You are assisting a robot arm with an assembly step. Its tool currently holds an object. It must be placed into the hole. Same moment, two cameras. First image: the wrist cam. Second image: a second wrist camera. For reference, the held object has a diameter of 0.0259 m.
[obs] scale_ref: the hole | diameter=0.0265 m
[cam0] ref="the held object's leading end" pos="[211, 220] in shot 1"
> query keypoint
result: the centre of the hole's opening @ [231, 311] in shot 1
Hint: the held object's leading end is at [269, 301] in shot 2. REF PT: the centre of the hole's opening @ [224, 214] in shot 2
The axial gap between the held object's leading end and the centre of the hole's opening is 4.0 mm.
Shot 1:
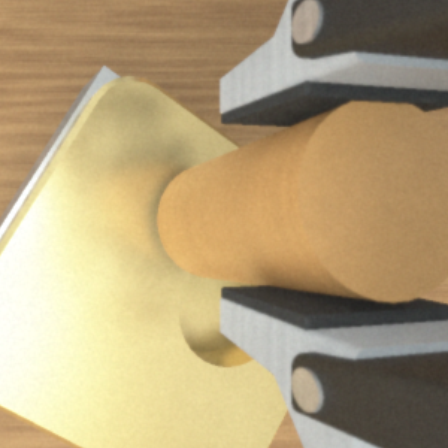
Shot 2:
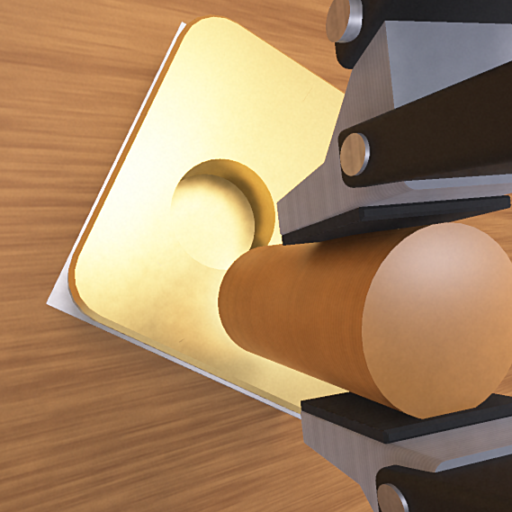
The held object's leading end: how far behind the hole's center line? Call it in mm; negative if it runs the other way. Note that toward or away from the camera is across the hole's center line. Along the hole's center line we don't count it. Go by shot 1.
-12

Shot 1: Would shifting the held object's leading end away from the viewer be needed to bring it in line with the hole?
yes

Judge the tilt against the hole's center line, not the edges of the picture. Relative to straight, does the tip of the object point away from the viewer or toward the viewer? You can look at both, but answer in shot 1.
away

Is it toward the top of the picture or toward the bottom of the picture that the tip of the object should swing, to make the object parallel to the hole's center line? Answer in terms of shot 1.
up

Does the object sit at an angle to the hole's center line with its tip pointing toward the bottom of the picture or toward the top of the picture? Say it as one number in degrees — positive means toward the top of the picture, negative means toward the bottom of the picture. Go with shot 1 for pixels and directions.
-5

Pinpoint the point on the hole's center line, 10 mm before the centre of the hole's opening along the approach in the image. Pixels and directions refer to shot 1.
[253, 321]

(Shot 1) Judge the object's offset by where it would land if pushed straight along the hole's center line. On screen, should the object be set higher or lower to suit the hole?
lower

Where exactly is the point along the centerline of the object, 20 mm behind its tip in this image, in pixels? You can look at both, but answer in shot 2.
[317, 307]

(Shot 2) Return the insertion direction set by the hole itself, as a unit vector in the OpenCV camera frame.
[-0.24, 0.00, 0.97]

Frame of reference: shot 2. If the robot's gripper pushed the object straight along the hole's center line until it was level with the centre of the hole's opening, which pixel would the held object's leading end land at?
[262, 301]

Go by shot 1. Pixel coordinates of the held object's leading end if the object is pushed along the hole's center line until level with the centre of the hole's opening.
[203, 220]
